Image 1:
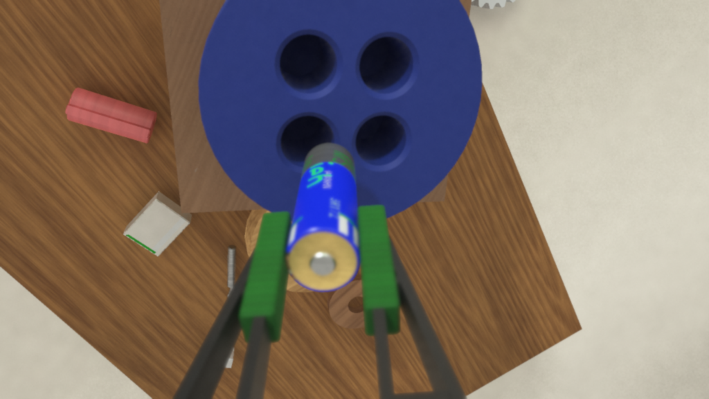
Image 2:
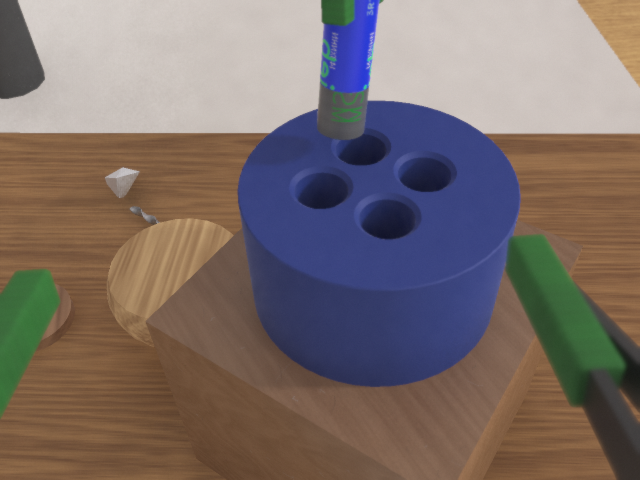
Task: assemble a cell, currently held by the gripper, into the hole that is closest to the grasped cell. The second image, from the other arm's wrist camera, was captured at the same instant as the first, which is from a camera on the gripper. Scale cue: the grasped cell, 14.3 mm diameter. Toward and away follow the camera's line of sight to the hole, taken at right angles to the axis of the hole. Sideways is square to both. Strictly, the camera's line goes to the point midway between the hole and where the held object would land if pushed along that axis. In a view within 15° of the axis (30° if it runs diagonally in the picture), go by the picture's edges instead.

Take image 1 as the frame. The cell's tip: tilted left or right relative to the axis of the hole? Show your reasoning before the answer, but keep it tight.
Tip at (329, 166)
50 mm back along its center line: (322, 261)
If it were straight, that would be at (372, 257)
The difference has a component of 47.1 px left
At about 5.25 px/mm, that's 47.1 / 5.25 = 9.0 mm
Its tail end leans asin(9.0 / 50) = 10° that way, so its tip points right
Final answer: Right
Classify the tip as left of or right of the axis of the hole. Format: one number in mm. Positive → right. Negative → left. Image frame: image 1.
+2.8
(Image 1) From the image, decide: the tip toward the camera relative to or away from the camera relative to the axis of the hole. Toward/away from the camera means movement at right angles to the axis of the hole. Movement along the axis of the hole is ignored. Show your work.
Image 1: tip at (329, 166), hole at (308, 143)
Image 2: tip at (340, 129), hole at (361, 146)
Let g be the gap along the axis, d the offset away from image 1's camera, and s the offset to the right in image 1
s ≈ 2.8 mm
In image 1 it looks 8.2 mm out along the axis: 0.33 g + 0.94 d - 0.03 s = 8.2
In image 2 it looks 4.9 mm out along the axis: 0.78 g + 0.07 d - 0.62 s = 4.9
Solving: g = 8.0 mm, d = 6.0 mm
Final answer: Away
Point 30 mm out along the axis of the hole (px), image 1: (324, 182)
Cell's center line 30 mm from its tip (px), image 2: (349, 30)
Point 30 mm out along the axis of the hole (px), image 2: (362, 60)
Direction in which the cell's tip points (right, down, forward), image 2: [-0.06, 0.80, 0.60]
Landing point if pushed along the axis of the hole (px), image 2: (340, 150)
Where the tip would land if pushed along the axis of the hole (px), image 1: (325, 157)
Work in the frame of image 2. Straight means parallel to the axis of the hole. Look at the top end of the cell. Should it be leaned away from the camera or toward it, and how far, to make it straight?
Toward the camera, 10 degrees
